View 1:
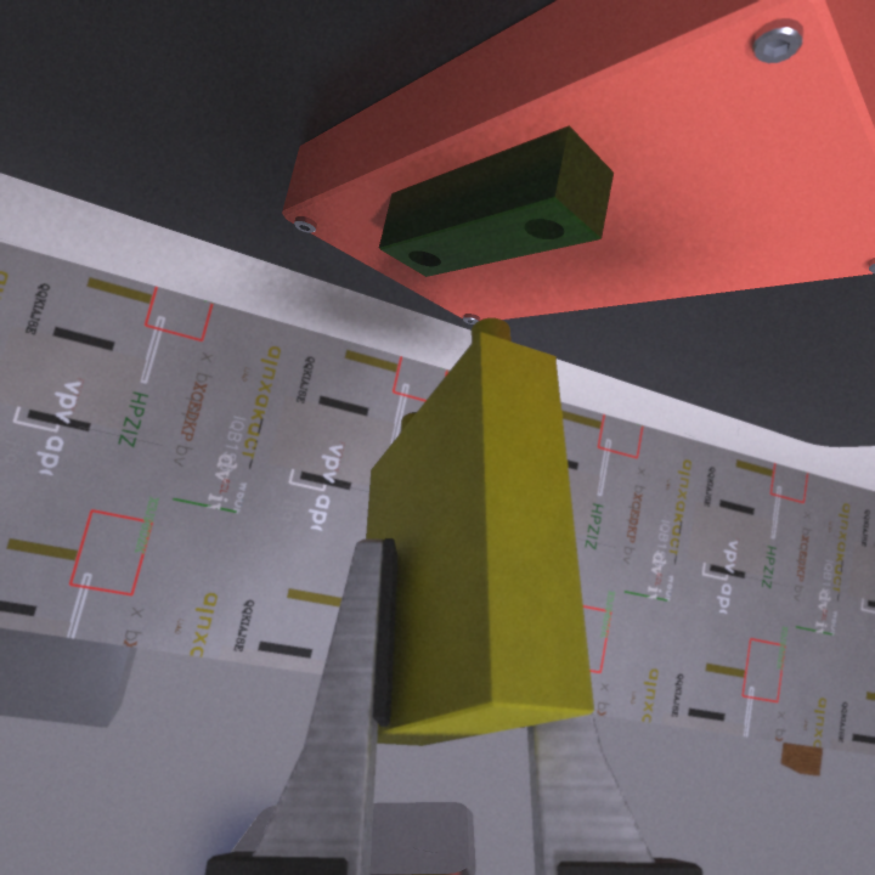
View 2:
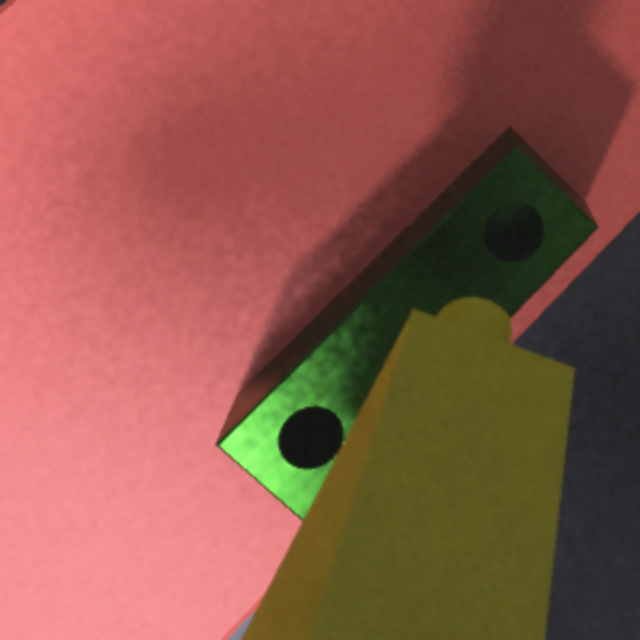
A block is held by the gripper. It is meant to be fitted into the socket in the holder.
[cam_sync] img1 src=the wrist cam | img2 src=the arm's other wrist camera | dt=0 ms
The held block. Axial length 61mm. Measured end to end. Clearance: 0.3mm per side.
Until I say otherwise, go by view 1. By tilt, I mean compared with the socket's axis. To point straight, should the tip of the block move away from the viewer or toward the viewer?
toward
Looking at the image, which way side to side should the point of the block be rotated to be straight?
Right
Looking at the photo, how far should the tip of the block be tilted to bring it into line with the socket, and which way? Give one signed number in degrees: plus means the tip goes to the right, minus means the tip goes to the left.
10°
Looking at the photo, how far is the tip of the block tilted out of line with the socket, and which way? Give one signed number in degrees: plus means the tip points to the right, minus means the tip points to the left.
-10°
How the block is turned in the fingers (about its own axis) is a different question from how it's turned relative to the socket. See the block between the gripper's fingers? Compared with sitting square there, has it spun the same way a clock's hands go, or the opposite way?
It has spun the same way as a clock's hands, by 26°.
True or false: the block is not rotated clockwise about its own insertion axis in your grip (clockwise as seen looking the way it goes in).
False
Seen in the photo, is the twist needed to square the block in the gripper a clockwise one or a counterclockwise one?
It's a counterclockwise twist.
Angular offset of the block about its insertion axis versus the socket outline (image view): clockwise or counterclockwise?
counterclockwise
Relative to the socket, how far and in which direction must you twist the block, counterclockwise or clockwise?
Twist it 22° clockwise.
